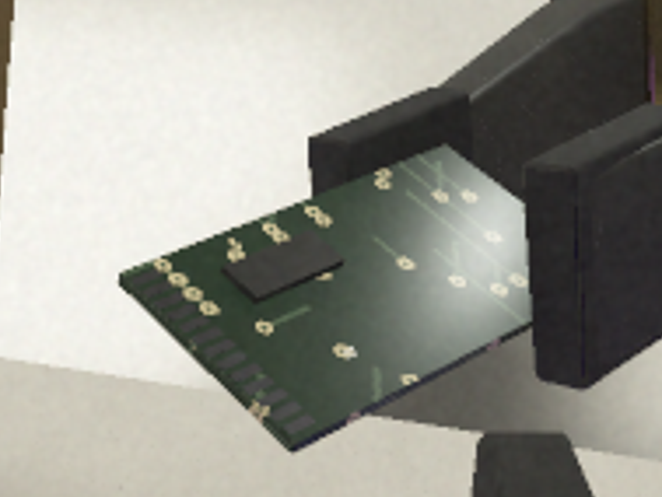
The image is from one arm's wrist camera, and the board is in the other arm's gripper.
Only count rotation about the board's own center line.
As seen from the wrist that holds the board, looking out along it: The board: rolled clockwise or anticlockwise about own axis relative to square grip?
Anticlockwise
